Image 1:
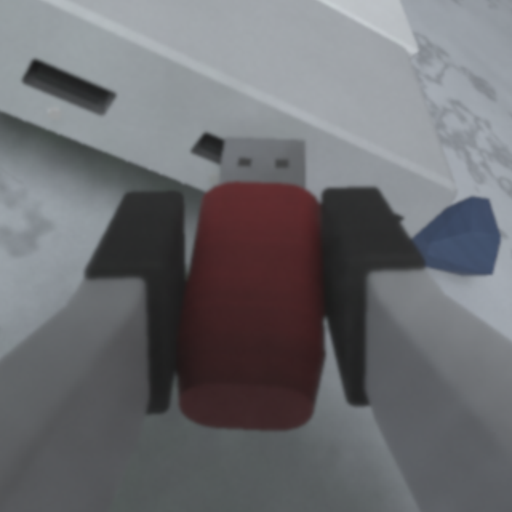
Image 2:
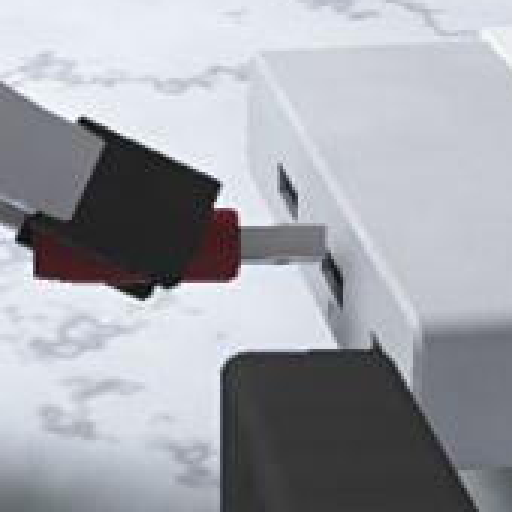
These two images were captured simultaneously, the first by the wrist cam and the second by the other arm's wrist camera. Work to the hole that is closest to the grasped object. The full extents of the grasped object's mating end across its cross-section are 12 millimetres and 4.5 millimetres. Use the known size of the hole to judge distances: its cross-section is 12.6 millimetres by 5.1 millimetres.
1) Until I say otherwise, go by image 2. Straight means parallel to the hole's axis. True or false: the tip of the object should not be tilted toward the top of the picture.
False
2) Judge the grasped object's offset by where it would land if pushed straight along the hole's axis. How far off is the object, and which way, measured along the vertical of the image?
4.1 mm toward the top
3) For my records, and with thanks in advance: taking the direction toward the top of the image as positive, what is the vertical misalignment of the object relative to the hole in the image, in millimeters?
+4.1 mm
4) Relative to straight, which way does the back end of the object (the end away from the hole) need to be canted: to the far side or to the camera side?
Camera side
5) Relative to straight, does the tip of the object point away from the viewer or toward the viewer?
toward
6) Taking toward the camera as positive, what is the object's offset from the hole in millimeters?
4.8 mm
